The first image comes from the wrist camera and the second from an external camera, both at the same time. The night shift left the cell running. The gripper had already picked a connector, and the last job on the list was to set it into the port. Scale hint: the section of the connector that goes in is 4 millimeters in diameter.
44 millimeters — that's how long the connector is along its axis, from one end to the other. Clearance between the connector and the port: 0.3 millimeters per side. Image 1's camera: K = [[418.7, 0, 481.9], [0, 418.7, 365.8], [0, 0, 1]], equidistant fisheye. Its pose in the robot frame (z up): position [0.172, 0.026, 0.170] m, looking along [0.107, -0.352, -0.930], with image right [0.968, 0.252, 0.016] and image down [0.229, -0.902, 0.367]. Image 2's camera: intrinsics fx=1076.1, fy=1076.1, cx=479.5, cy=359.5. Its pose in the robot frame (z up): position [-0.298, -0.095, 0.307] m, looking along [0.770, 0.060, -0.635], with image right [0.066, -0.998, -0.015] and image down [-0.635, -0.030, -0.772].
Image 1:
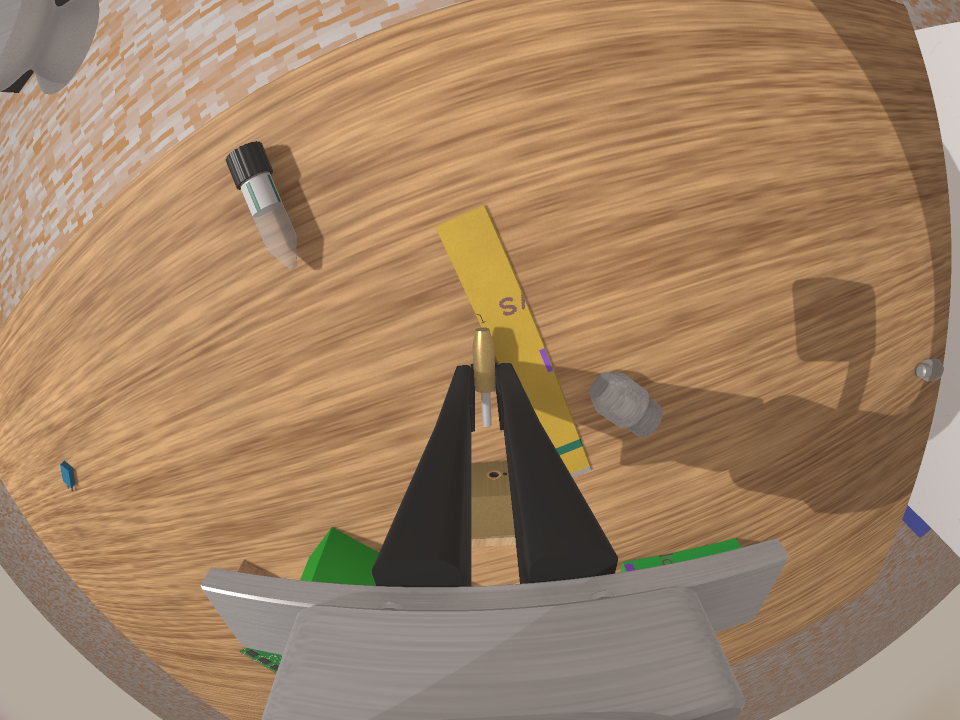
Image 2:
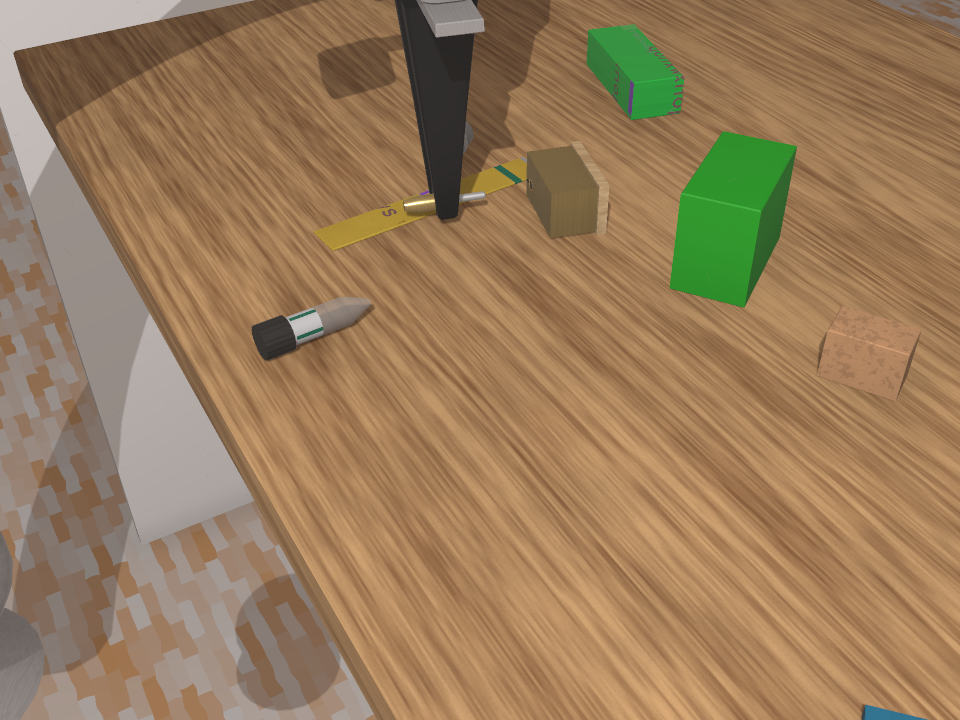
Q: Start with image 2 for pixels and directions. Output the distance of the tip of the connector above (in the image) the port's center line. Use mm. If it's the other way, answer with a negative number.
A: -2
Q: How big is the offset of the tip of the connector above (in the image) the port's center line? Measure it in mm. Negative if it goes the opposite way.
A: -2
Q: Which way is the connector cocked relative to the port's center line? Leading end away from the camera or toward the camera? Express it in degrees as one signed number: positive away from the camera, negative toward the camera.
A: 0
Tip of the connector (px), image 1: [487, 426]
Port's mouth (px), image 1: [494, 474]
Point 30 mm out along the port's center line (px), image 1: [491, 418]
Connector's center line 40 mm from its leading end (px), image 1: [482, 338]
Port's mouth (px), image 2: [530, 185]
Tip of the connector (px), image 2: [484, 194]
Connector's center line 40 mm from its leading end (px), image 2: [410, 205]
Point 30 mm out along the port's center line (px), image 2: [476, 192]
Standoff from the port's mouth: 26 mm
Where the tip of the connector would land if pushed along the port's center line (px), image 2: [531, 188]
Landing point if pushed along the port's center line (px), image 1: [489, 474]
